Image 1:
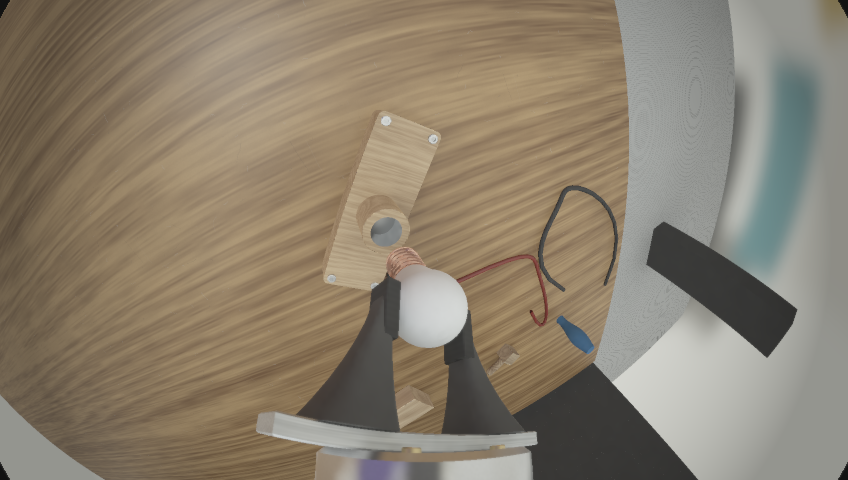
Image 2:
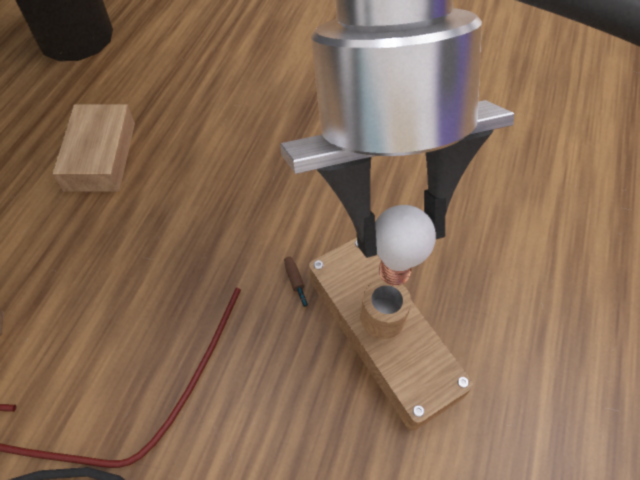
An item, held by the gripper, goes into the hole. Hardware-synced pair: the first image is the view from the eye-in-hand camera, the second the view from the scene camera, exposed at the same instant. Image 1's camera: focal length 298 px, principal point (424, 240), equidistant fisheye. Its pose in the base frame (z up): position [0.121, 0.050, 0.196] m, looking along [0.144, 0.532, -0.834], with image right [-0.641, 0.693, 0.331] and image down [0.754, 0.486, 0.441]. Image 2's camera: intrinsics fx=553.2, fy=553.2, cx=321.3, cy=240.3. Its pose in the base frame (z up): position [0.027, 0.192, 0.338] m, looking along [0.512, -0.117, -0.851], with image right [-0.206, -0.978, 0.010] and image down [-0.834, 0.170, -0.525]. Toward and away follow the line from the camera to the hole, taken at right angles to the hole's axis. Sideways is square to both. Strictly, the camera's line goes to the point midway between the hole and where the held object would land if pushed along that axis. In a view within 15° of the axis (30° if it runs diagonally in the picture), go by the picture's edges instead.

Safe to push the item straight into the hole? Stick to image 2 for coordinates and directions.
Yes. It's lined up and straight, so guide it straight in.
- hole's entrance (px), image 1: (386, 232)
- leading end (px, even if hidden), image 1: (402, 261)
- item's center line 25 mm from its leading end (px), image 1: (418, 292)
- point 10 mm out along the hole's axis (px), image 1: (390, 240)
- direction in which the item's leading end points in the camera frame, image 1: [-0.33, -0.44, 0.83]
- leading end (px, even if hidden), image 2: (394, 272)
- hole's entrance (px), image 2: (387, 299)
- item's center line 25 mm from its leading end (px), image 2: (400, 248)
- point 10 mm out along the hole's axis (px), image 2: (389, 291)
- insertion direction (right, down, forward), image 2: [-0.01, 0.53, 0.85]
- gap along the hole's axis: 3.32 cm
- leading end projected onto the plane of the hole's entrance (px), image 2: (387, 299)
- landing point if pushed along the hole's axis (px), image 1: (386, 232)
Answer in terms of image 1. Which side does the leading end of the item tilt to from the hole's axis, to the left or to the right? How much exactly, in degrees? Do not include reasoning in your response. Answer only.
0.0 degrees
